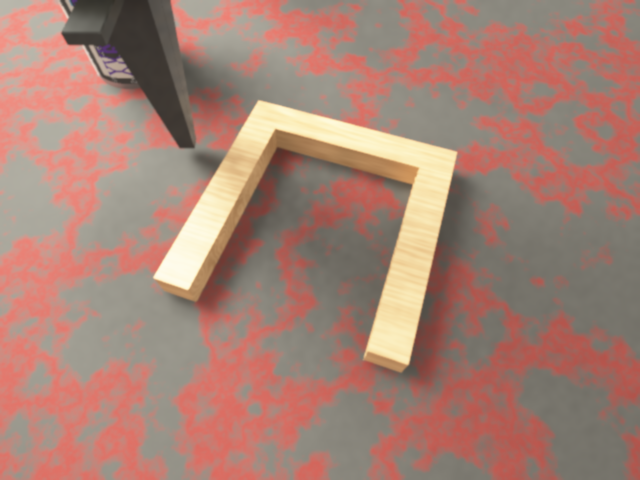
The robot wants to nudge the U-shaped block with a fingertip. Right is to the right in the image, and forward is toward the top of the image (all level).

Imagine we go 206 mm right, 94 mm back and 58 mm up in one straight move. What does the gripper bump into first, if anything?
The U-shaped block
